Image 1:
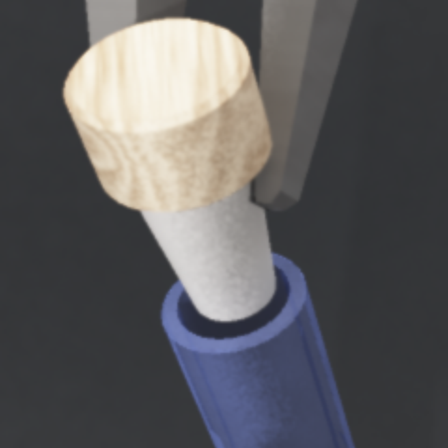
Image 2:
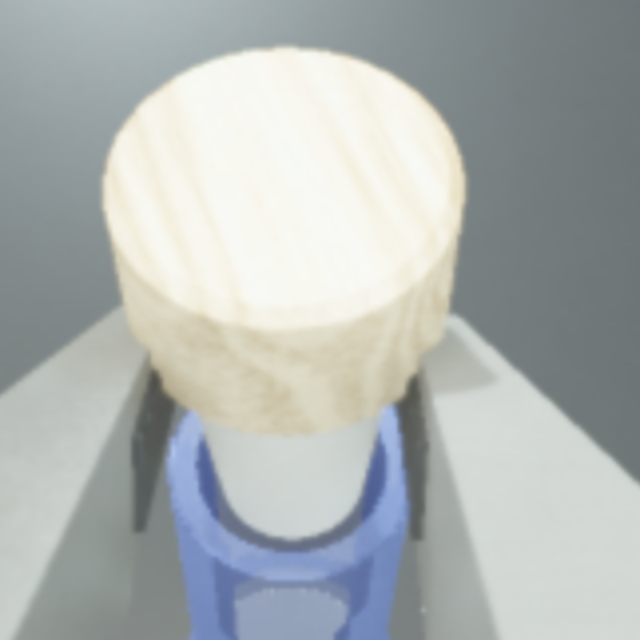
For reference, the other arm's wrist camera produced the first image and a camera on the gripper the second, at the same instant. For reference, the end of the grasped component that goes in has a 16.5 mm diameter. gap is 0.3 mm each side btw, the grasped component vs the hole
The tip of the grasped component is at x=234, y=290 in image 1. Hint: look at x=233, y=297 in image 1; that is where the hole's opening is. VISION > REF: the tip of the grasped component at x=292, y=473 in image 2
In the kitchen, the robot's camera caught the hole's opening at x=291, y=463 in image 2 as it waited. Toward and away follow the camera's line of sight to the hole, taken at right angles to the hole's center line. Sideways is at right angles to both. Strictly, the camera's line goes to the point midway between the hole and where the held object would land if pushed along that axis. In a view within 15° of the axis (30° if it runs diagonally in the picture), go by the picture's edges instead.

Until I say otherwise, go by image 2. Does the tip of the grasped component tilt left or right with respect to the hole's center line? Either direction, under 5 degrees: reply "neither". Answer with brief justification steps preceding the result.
Tip at x=292, y=473
30 mm back along its center line: x=286, y=274
If it were straight, that would be at x=295, y=287
The difference has a component of 8.5 px left
At about 14.21 px/mm, that's 8.5 / 14.21 = 0.6 mm
Its upper end leans asin(0.6 / 30) = 1° that way, so its tip points right
=> neither

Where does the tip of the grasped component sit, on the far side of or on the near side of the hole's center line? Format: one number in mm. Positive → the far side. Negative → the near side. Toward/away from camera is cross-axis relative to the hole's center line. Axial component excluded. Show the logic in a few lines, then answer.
Image 2: tip at x=292, y=473, hole at x=291, y=463
Image 1: tip at x=234, y=290, hole at x=233, y=297
Let g be the gap along the axis, d the offset away from image 2's camera, and s the offset to the right in image 2
s ≈ 0.1 mm
In image 2 it looks -0.9 mm out along the axis: 0.44 g + 0.9 d = -0.9
In image 1 it looks 1.0 mm out along the axis: 0.74 g - 0.58 d + 0.34 s = 1.0
Solving: g = 0.4 mm, d = -1.2 mm
=> -1.2

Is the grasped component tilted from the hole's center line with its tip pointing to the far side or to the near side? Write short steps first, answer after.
If it were straight, the grasped component would be seen about 26° from end-on
It's seen about 28° from end-on
Its upper end leans 28 - 26 = 2° to the far side, so its tip points to the near side
=> Near side
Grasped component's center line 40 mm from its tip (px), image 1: x=158, y=77
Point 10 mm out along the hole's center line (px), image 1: x=216, y=249
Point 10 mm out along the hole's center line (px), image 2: x=292, y=409
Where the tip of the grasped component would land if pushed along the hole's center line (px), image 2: x=292, y=475
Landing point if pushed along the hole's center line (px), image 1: x=235, y=292
